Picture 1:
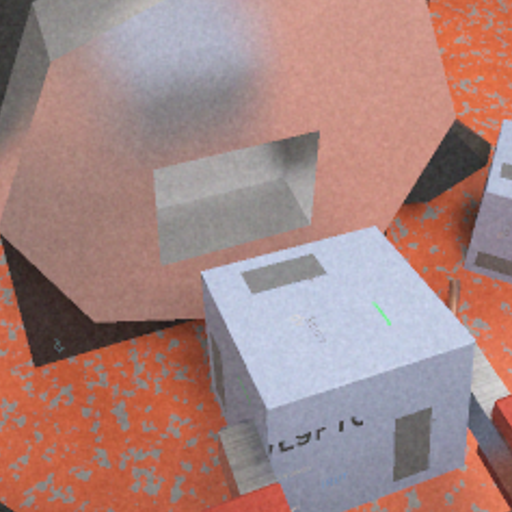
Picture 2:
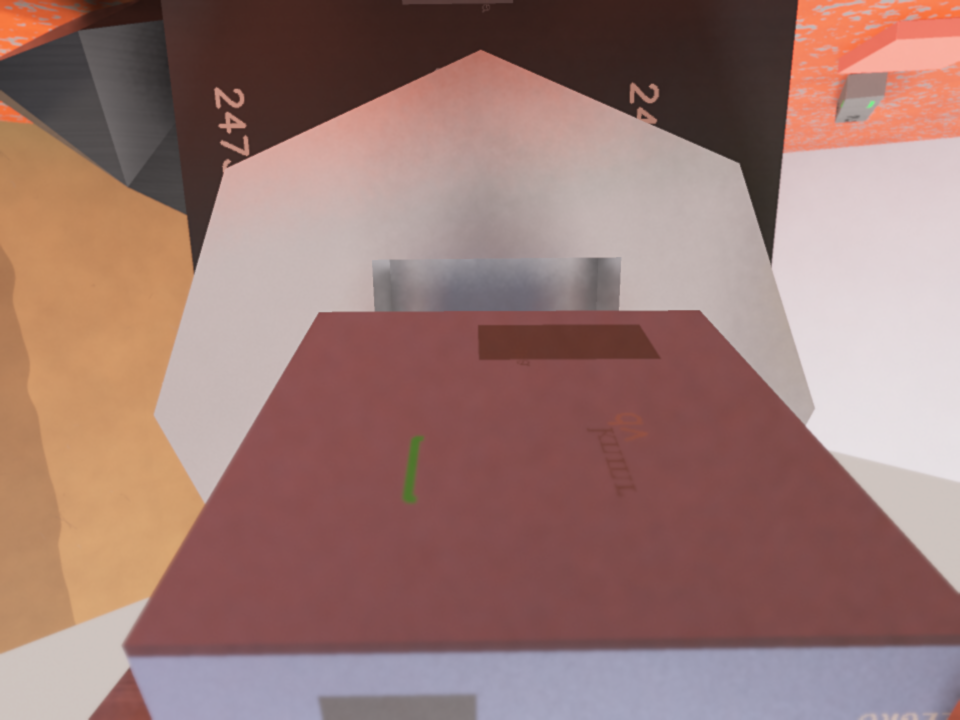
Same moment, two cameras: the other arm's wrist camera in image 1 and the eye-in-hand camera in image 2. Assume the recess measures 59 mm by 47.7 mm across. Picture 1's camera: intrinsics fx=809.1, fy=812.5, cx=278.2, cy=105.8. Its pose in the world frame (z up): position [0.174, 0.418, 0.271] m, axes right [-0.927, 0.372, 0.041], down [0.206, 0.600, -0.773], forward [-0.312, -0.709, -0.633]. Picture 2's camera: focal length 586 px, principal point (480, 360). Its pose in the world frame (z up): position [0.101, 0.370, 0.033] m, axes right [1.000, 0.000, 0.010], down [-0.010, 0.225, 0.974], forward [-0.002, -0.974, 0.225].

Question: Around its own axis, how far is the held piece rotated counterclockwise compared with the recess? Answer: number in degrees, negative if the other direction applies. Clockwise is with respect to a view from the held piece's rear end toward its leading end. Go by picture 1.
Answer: -1
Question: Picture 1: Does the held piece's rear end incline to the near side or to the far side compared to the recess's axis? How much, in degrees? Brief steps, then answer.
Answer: If it were straight, the held piece would be seen about 57° from end-on
It's seen about 44° from end-on
Its rear end leans 57 - 44 = 13° to the near side, so its leading end points to the far side
Answer: 13 deg to the near side
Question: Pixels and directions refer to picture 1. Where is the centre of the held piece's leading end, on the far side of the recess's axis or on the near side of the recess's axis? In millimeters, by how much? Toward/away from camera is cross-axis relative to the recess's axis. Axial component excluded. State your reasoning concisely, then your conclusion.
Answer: Picture 1: leading end at (292, 306), recess at (238, 199)
Picture 2: leading end at (506, 435), recess at (496, 357)
Let g be the gap along the axis, d the offset away from picture 1's camera, and s the offset to the right in picture 1
s ≈ 0.4 mm
In picture 1 it looks 36.5 mm out along the axis: 0.76 g + 0.65 d = 36.5
In picture 2 it looks 12.9 mm out along the axis: 0.22 g - 0.95 d + 0.2 s = 12.9
Solving: g = 49.7 mm, d = -2.0 mm
Answer: 2.0 mm to the near side
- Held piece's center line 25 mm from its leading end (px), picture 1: (326, 360)
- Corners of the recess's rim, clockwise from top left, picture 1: (153, 169), (320, 130), (310, 224), (160, 266)
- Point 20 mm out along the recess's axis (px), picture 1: (258, 240)
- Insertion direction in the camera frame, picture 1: [-0.37, -0.60, 0.71]
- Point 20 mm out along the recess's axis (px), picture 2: (499, 377)
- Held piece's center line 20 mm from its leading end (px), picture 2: (515, 521)
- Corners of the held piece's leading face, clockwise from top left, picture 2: (323, 313), (694, 311), (654, 533), (352, 536)
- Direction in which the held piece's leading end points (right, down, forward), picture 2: [-0.02, -0.46, 0.89]
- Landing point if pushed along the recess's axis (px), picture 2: (497, 364)
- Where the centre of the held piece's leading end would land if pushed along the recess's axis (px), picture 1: (238, 196)
